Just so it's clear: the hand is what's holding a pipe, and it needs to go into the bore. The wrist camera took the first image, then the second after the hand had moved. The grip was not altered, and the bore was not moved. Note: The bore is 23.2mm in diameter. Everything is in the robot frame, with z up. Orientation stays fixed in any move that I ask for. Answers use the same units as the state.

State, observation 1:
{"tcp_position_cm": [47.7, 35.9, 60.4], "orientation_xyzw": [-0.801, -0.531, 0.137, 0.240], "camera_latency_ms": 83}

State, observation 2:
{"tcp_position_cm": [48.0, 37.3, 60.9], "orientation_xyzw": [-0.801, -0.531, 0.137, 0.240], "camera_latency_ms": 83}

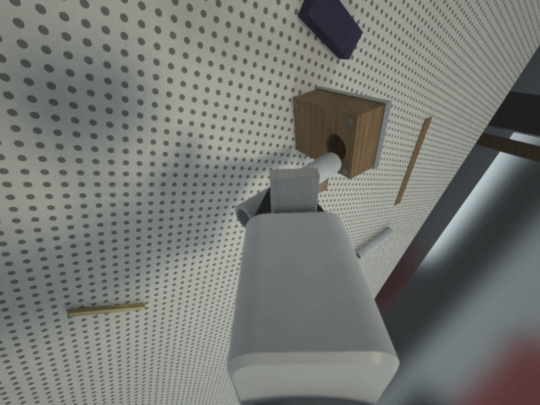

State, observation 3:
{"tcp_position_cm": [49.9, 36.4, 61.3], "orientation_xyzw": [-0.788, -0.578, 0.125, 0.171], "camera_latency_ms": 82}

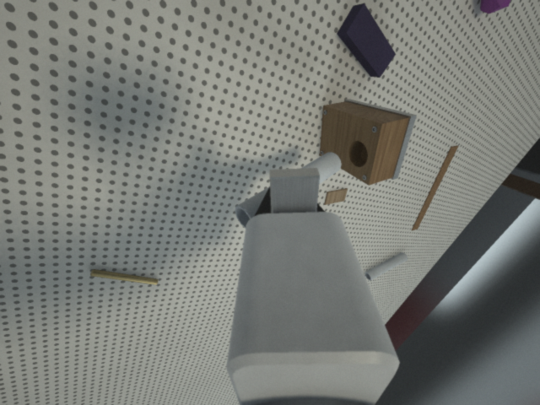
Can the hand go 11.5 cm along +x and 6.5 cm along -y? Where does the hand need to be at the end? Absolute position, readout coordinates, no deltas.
[61.4, 29.9, 61.3]
